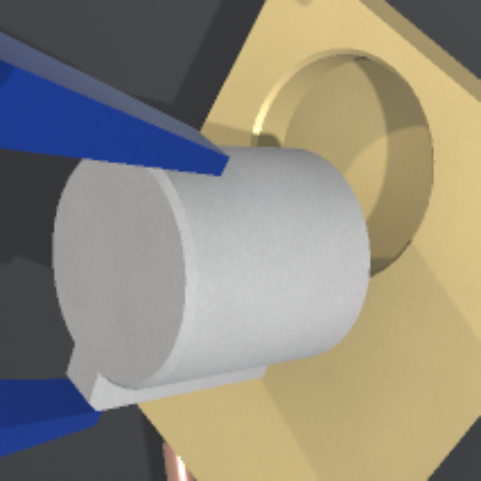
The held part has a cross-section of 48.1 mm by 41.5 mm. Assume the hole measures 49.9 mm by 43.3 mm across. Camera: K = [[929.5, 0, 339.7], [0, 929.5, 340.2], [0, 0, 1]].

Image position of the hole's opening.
(334,168)
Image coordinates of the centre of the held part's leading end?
(296,254)
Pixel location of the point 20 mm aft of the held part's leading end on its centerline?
(218,260)
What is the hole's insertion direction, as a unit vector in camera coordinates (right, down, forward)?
[0.60, -0.13, 0.79]
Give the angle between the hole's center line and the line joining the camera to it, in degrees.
37
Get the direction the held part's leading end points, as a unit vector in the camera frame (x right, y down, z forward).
[0.68, -0.13, 0.72]
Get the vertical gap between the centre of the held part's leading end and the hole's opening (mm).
3.4
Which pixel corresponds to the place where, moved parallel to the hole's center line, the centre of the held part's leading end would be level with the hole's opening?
(306,253)
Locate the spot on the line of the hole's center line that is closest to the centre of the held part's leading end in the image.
(323,168)
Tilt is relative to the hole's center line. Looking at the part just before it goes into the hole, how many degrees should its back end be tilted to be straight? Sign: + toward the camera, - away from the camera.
+7°
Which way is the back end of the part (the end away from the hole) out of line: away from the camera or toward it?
Away from the camera
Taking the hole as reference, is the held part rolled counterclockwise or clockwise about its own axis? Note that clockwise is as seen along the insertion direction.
Counterclockwise
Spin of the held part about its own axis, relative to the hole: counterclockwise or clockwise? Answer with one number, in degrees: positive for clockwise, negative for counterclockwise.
-7
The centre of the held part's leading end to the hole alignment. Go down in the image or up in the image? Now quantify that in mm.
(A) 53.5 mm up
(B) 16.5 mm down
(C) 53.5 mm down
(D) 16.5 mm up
D
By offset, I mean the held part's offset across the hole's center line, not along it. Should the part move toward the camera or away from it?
toward
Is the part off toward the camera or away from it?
away
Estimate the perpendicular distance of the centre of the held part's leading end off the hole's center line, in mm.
18.1
